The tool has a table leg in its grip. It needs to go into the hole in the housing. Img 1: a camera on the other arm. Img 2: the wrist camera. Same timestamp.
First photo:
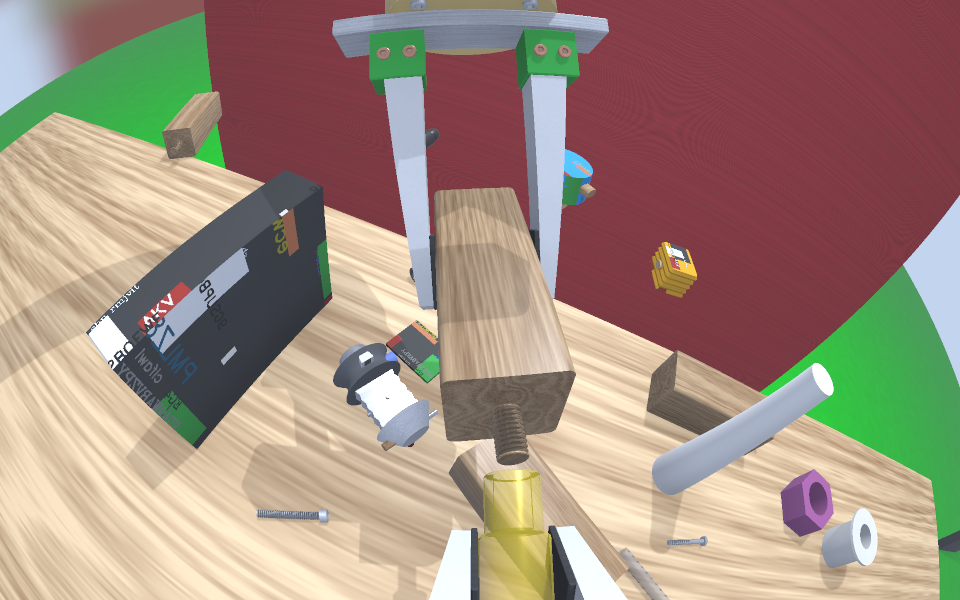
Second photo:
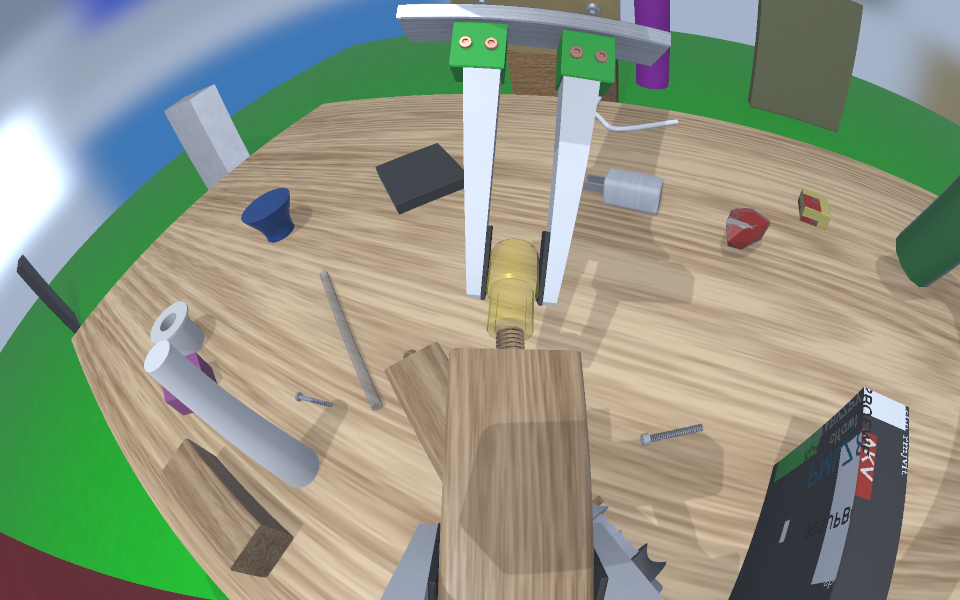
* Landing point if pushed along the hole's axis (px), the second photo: (510, 323)
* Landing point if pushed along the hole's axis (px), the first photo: (513, 471)
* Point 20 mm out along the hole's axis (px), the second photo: (505, 392)
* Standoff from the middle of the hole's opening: 3.1 mm
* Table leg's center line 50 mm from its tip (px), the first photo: (488, 306)
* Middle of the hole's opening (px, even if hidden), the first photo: (511, 475)
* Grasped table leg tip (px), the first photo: (513, 459)
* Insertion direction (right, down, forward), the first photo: [0.00, 0.79, -0.62]
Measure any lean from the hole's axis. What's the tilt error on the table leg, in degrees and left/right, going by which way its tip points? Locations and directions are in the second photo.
5° left
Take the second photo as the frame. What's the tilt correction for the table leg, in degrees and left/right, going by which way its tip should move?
5° right
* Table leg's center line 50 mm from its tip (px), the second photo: (511, 519)
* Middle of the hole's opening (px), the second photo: (509, 331)
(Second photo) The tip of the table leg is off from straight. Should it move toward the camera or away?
away
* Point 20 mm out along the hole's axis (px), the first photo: (508, 400)
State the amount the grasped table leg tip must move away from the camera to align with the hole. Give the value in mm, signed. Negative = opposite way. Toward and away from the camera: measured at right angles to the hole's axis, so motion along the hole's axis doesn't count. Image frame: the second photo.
3.6
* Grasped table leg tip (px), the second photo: (509, 332)
